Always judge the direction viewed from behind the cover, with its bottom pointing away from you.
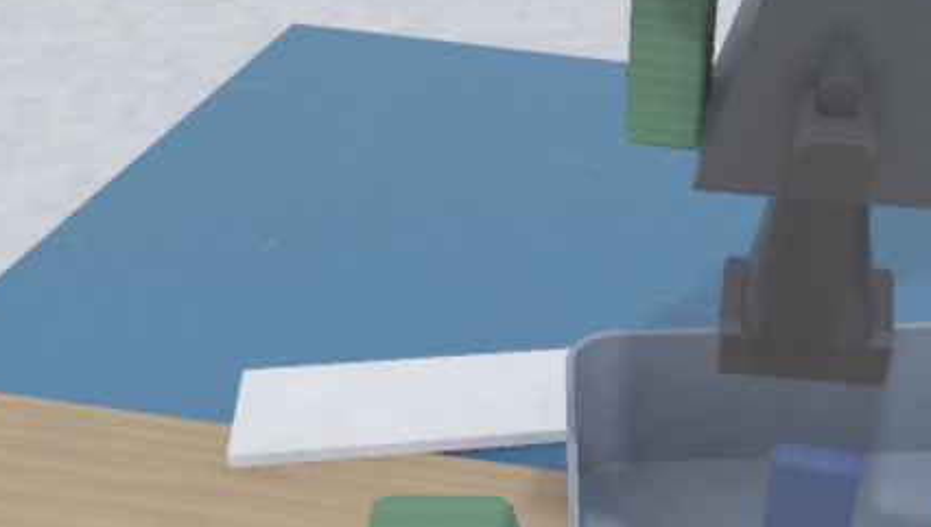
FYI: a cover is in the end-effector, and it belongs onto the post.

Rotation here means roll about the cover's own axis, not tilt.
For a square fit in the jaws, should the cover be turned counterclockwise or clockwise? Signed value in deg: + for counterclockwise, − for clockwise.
-6
